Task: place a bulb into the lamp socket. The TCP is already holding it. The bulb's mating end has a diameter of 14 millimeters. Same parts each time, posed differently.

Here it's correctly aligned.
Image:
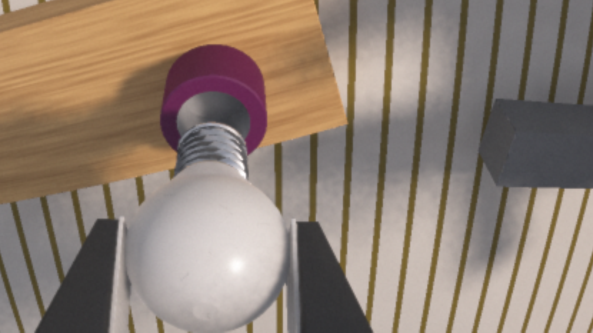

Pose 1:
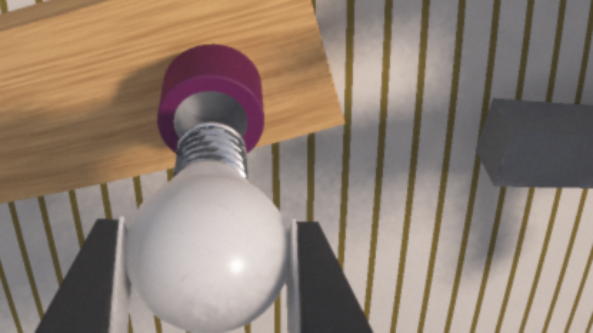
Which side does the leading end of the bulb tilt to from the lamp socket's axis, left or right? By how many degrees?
0°
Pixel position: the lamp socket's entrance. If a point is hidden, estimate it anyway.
x=210, y=123
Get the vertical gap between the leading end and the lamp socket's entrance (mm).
10 mm

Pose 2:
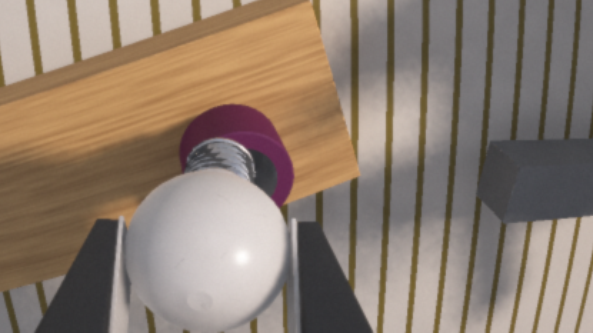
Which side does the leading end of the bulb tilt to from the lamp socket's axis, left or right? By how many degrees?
right, 11°
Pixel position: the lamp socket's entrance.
x=240, y=181
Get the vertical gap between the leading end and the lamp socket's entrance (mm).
1 mm

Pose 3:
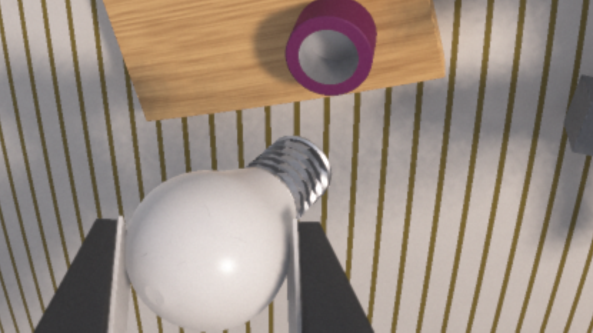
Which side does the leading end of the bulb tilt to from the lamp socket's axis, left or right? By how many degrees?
right, 20°
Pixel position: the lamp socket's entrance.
x=328, y=57
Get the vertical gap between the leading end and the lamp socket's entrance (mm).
50 mm

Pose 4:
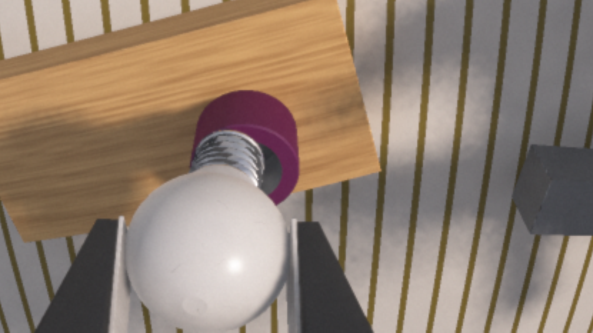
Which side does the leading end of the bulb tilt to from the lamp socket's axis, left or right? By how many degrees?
right, 4°
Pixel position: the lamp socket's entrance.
x=244, y=171
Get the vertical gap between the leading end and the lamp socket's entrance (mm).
3 mm

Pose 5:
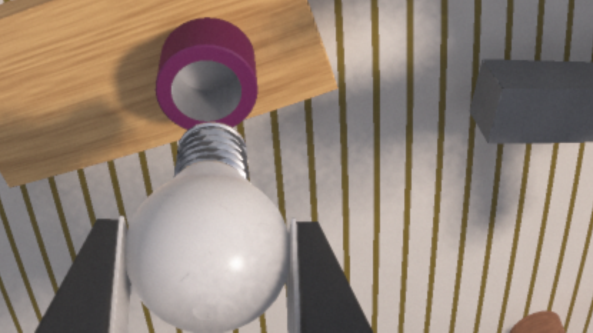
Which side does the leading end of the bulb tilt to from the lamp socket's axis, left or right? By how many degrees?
right, 1°
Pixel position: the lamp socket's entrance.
x=206, y=91
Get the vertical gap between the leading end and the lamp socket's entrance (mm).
19 mm

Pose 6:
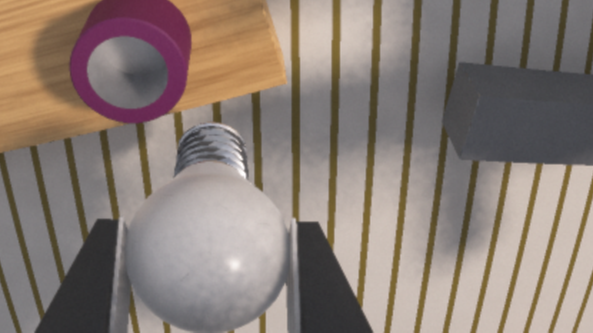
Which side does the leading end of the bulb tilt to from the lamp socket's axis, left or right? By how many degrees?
0°
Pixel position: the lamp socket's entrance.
x=127, y=73
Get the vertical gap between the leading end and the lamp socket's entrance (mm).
0 mm

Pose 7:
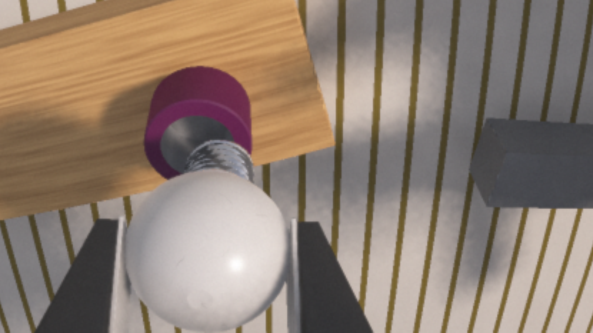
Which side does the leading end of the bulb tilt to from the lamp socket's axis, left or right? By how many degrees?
right, 3°
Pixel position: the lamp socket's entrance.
x=197, y=146
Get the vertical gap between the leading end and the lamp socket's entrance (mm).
7 mm
